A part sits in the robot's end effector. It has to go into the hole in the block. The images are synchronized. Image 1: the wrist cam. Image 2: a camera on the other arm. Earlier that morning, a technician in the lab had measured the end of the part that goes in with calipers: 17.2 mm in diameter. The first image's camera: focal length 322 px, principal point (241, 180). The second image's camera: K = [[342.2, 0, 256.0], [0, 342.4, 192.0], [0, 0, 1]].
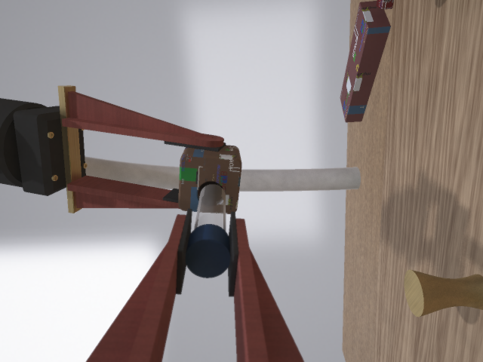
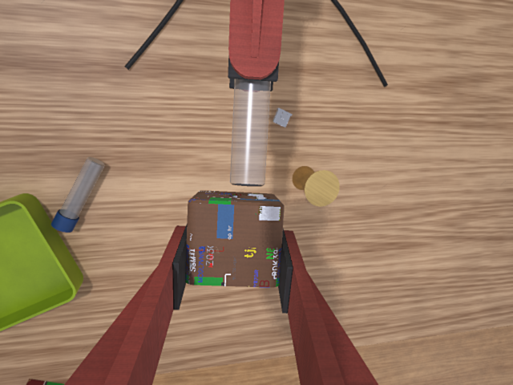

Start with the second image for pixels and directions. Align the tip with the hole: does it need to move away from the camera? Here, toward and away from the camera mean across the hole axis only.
No

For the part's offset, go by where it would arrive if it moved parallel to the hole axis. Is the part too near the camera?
No

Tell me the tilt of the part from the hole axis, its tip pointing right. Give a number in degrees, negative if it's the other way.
0
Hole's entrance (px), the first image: (211, 194)
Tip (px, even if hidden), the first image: (212, 195)
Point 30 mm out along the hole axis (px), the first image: (209, 212)
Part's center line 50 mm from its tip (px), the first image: (210, 231)
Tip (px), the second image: (247, 184)
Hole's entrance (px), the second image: (249, 196)
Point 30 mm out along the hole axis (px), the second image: (253, 134)
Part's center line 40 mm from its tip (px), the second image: (251, 101)
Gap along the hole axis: 5 mm
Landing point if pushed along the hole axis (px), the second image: (246, 196)
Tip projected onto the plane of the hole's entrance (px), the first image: (213, 192)
